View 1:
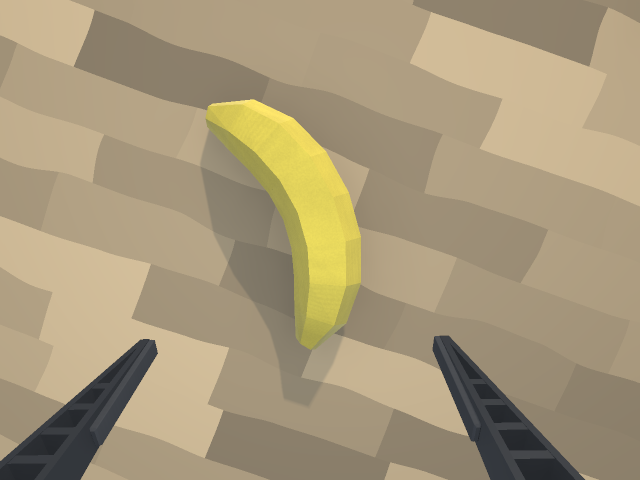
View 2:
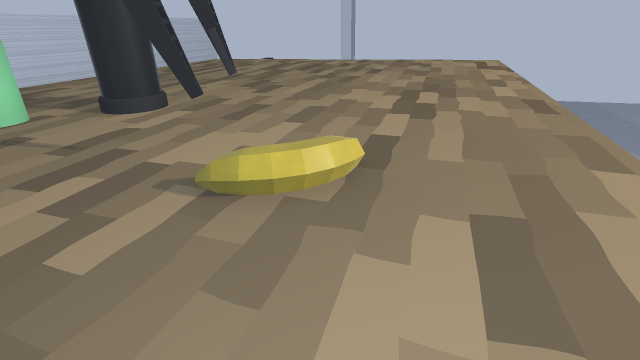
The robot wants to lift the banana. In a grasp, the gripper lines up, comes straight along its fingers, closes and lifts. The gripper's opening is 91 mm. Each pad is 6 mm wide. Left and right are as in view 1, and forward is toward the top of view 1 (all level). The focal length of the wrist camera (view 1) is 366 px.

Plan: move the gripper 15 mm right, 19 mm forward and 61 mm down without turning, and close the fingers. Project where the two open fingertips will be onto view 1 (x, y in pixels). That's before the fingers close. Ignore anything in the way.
(242, 267) and (426, 264)

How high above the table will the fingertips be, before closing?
10 mm

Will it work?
Yes

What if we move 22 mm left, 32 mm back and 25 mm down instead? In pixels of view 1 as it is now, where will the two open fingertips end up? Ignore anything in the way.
(131, 403) and (357, 401)

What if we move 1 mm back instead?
(157, 349) and (432, 346)
